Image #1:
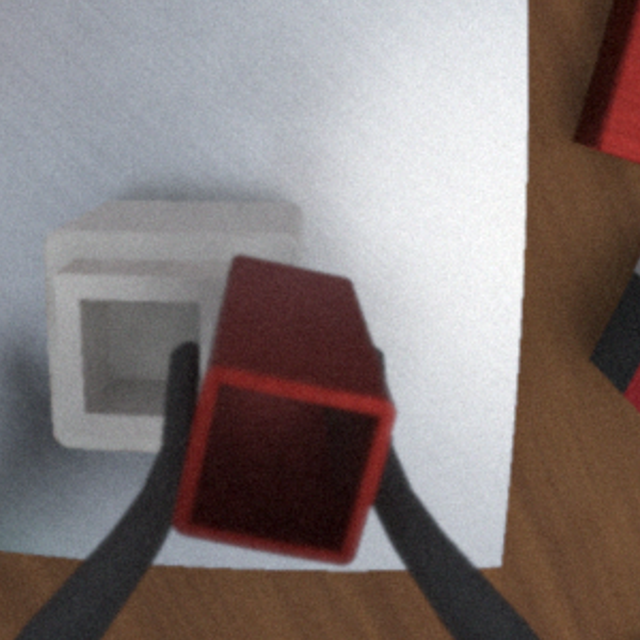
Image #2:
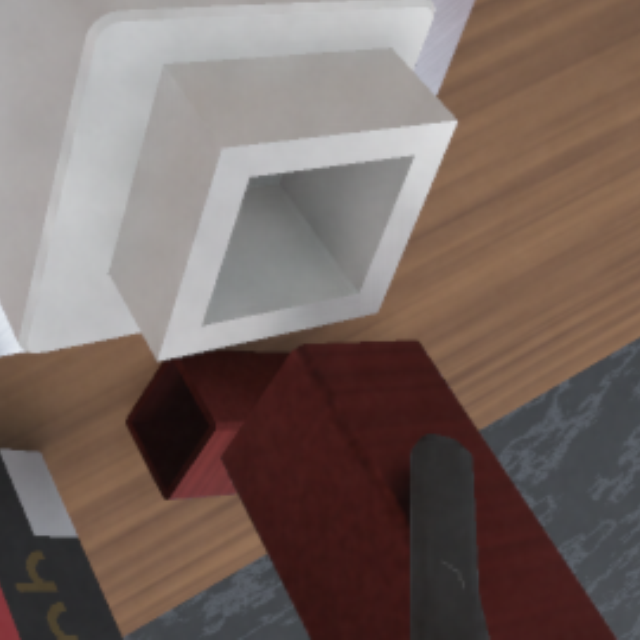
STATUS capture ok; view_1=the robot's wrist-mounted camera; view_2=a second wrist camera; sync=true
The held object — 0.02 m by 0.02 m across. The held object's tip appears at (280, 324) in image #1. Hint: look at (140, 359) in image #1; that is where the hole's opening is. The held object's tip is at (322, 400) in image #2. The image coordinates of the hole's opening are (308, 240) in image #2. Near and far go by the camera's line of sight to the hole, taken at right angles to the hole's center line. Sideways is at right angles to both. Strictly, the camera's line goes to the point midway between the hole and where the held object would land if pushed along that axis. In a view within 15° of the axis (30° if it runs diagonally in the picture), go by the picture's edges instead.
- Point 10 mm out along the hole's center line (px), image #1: (128, 377)
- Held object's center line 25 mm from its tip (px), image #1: (281, 376)
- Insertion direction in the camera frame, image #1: [0.05, -0.07, 1.00]
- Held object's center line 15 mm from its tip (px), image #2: (383, 505)
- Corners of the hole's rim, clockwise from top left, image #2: (249, 177), (415, 155), (359, 293), (201, 326)
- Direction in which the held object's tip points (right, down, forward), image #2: [-0.47, -0.62, 0.63]
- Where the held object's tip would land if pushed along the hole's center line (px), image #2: (308, 378)
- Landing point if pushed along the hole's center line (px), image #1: (281, 319)

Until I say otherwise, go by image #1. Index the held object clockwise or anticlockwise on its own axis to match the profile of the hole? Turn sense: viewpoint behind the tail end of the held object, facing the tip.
Anticlockwise

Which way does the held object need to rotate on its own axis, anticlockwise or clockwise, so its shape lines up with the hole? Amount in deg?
13° anticlockwise

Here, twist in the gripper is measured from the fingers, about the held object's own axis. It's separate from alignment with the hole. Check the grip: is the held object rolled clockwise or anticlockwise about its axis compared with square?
Clockwise

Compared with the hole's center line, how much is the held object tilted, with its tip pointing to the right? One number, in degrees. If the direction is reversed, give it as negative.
-3

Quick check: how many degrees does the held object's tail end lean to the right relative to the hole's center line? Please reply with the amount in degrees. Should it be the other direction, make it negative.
3

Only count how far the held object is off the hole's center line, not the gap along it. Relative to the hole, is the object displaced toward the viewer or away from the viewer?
Toward the viewer

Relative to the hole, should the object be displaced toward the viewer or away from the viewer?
Away from the viewer

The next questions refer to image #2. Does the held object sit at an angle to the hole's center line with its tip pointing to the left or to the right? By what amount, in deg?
3° right

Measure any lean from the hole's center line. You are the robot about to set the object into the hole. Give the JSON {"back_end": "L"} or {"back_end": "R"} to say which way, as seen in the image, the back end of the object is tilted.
{"back_end": "L"}

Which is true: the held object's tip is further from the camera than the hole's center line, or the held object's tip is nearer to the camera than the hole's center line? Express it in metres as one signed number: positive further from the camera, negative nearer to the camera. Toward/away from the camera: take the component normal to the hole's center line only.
0.023
